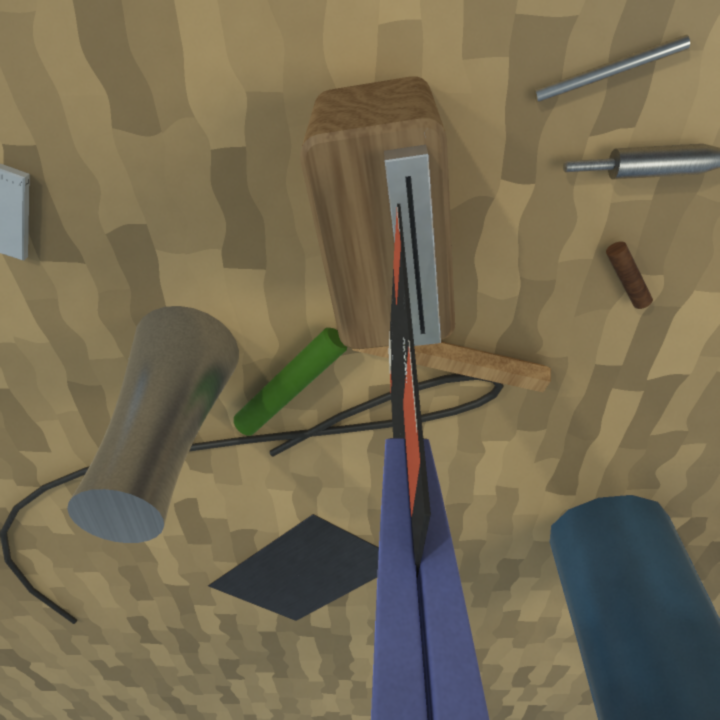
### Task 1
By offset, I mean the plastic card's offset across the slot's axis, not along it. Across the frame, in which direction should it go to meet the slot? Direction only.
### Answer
right
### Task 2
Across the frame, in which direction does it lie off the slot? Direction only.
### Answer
left
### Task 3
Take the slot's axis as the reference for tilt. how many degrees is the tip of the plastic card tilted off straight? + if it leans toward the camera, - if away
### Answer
+7°
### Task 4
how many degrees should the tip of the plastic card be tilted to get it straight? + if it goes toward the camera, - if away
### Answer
-7°
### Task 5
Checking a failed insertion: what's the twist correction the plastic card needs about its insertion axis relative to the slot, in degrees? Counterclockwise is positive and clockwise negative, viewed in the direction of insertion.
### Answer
9°
